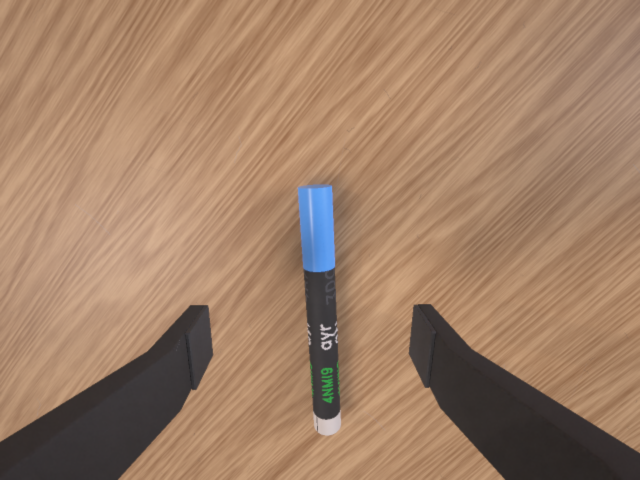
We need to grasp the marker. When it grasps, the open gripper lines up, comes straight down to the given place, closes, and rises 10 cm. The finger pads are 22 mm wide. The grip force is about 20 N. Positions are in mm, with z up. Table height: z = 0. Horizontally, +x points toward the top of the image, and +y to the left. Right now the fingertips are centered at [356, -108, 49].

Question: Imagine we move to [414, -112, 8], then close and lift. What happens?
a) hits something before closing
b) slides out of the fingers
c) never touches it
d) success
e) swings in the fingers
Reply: d
